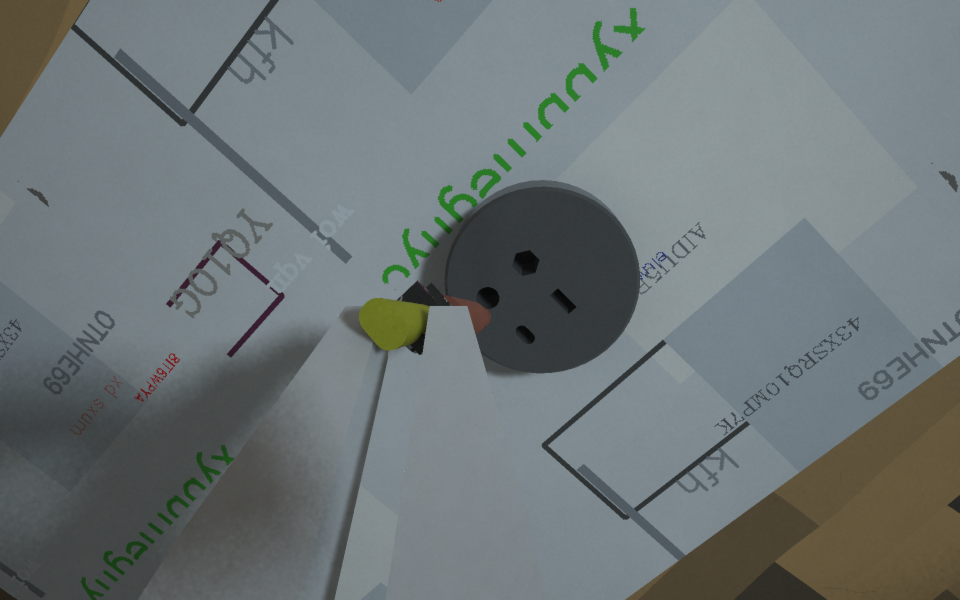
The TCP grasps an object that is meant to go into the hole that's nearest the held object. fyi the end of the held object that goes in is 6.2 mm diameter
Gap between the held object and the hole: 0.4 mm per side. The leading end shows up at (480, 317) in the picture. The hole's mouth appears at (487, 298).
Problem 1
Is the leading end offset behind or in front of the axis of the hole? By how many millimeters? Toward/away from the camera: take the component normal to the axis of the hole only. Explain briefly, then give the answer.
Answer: Leading end at (480, 317), hole at (487, 298)
Gap along the axis ≈ 12.0 mm
Pushed straight in, it lands at (483, 303)
Its miss has a component of 6.4 px away from the viewer
Scale that way ≈ 3.12 px/mm
Offset = 6.4 / 3.12 = 2.1 mm
=> behind, 2.1 mm

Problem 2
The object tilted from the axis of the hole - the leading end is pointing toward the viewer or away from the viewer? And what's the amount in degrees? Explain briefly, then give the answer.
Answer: Leading end at (480, 317)
50 mm back along its center line: (434, 320)
If it were straight, that would be at (464, 397)
The difference has a component of 63.5 px toward the viewer
At about 4.35 px/mm, that's 63.5 / 4.35 = 14.6 mm
Its rear end leans asin(14.6 / 50) = 17° that way, so its leading end points away from the viewer
=> away, 17 degrees

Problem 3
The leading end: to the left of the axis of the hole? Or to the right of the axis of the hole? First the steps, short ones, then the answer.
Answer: Leading end at (480, 317), hole at (487, 298)
Gap along the axis ≈ 12.0 mm
Pushed straight in, it lands at (483, 303)
Its miss has a component of 3.2 px to the left
Scale that way ≈ 3.29 px/mm
Offset = 3.2 / 3.29 = 1.0 mm
=> left

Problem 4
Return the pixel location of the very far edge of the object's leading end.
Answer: (478, 327)

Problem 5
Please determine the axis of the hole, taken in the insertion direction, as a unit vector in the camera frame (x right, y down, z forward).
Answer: [0.07, -0.31, 0.95]

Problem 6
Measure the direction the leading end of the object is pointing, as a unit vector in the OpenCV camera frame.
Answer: [0.19, 0.01, 0.98]

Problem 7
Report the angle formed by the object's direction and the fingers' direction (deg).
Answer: 31 degrees

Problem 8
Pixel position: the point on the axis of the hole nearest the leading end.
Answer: (485, 311)
